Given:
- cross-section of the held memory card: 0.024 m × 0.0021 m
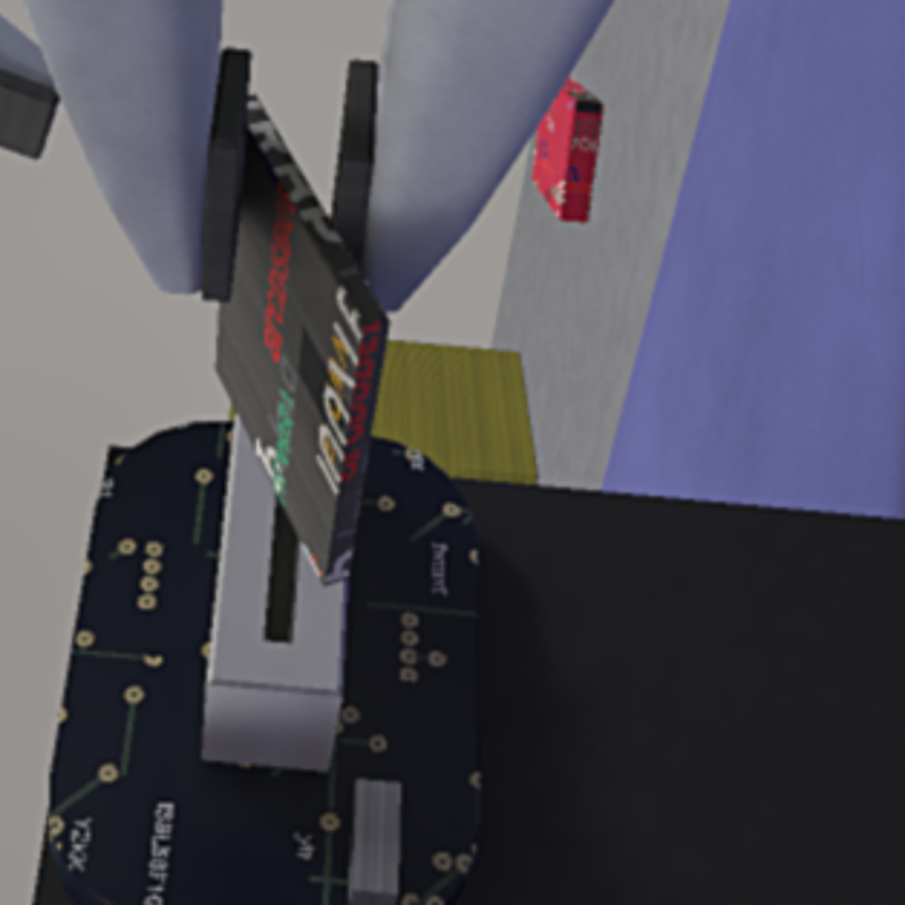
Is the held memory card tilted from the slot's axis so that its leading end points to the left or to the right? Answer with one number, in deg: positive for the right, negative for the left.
0
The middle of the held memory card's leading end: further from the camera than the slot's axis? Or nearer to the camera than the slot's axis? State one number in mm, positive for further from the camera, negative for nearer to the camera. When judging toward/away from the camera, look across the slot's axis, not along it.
-2.0
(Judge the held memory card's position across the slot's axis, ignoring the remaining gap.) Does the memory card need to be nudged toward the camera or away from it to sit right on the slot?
Away from it
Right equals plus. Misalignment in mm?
-1.3 mm
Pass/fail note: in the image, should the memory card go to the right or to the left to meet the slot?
To the right
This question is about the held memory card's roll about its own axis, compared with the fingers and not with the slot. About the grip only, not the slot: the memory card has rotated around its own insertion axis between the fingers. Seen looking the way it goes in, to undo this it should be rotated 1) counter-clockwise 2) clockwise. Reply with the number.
2
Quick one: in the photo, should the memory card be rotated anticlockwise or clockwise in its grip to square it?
It should be rotated clockwise in its grip.
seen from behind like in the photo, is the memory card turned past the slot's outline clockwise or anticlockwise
anticlockwise
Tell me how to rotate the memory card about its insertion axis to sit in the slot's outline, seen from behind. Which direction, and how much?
Clockwise, 27 degrees
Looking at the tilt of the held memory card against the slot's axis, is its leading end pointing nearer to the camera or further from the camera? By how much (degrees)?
0°
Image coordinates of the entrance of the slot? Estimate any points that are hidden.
(287, 523)
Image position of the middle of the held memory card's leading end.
(278, 470)
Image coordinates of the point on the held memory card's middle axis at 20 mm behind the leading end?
(294, 314)
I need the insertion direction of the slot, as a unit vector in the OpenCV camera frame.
[-0.06, 0.66, 0.75]
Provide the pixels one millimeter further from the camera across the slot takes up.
9.3
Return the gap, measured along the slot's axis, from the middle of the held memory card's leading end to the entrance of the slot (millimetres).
10.5
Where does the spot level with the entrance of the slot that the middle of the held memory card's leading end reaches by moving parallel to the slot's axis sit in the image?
(270, 540)
